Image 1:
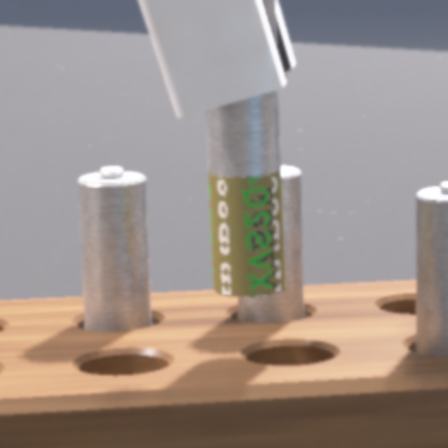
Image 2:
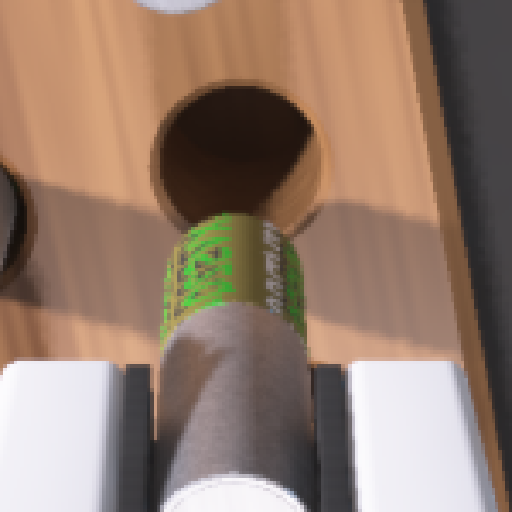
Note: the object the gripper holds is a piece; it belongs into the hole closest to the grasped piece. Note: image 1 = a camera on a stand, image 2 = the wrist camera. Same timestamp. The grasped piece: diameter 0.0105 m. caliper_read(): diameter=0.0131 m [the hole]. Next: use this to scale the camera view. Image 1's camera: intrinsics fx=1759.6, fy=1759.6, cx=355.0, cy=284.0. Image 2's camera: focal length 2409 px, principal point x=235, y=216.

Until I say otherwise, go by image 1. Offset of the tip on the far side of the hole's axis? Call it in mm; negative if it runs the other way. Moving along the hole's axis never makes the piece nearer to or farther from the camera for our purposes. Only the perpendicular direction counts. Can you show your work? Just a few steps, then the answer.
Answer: Image 1: tip at x=249, y=290, hole at x=290, y=352
Image 2: tip at x=234, y=277, hole at x=241, y=167
Let g be the gap along the axis, d the offset away from image 1's camera, and s the offset to the right in image 1
s ≈ -5.6 mm
In image 1 it looks 9.1 mm out along the axis: 0.96 g + 0.27 d = 9.1
In image 2 it looks -0.6 mm across the axis (right is positive): -1.0 d - 0.07 s = -0.6
Solving: g = 9.2 mm, d = 1.0 mm
Final answer: 1.0
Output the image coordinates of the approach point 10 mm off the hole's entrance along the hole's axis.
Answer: x=288, y=285
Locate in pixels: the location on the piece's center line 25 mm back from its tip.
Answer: x=242, y=118
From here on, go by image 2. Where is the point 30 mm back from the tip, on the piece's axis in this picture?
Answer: x=234, y=451
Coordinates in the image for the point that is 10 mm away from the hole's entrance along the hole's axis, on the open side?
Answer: x=241, y=209
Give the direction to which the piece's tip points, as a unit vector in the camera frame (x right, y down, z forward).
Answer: [0.00, -0.35, 0.94]
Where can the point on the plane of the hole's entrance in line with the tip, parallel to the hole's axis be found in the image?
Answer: x=234, y=235
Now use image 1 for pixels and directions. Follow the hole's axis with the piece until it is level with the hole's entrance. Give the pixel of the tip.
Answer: x=251, y=351
